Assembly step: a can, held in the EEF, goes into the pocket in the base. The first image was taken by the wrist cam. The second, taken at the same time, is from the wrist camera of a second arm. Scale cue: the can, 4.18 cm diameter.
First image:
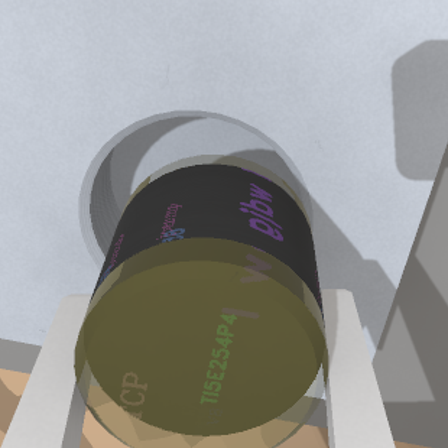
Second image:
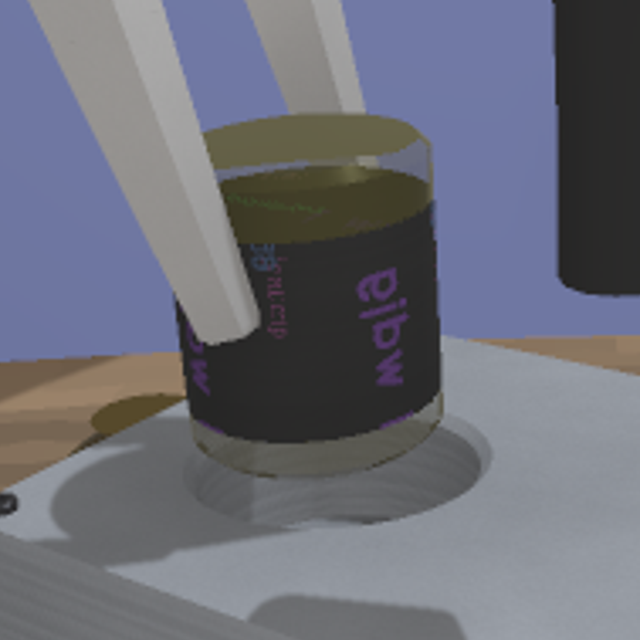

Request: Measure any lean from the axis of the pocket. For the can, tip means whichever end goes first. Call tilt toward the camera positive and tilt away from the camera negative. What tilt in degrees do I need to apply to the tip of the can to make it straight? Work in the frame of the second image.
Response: +2.4°
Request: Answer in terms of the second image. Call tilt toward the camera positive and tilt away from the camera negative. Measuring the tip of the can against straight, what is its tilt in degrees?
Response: -2.4°
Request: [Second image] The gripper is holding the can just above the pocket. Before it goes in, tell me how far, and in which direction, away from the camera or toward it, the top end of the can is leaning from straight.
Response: 2.4 degrees, toward the camera
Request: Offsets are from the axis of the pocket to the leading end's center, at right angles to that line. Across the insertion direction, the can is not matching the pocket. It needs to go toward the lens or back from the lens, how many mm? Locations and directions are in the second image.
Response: Back from the lens, 4.5 mm.
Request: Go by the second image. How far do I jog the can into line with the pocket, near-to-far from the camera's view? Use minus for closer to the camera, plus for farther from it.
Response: +4.5 mm
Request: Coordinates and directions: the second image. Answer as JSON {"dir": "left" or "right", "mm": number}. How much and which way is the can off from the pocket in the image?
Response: {"dir": "left", "mm": 2.8}
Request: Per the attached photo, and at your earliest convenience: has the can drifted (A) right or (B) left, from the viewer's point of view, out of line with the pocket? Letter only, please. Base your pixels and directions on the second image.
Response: B
